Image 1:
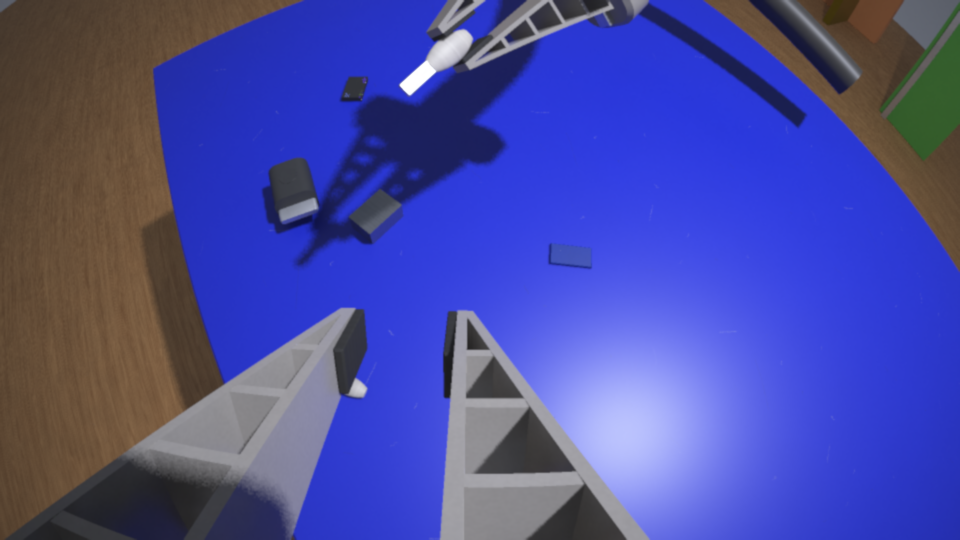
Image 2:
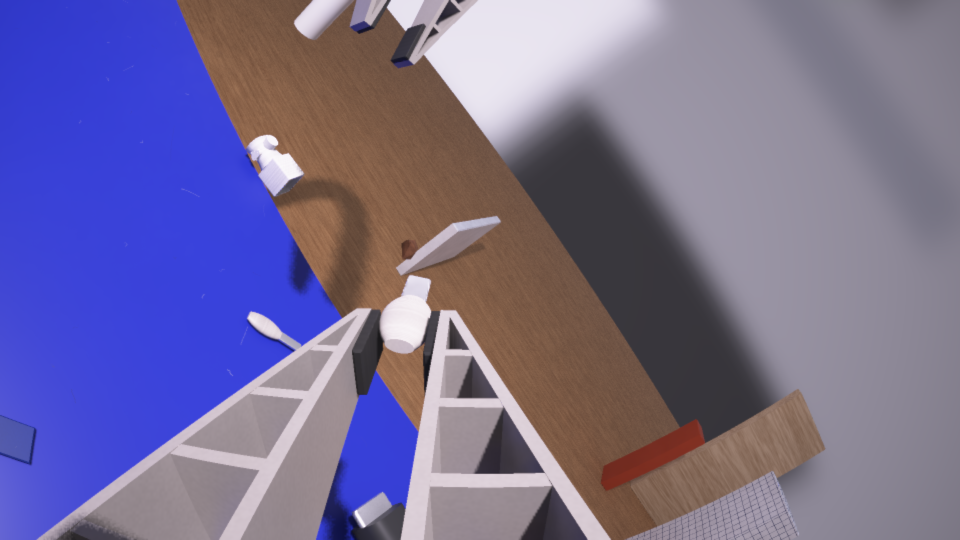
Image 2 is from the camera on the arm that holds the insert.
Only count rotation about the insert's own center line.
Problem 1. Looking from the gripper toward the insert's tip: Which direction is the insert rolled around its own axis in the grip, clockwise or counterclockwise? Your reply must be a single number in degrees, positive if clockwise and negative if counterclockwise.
12
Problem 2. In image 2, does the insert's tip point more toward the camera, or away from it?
away
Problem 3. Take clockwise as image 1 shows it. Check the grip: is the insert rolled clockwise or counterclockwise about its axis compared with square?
counterclockwise
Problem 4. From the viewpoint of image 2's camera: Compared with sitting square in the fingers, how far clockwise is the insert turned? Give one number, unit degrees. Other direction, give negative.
12
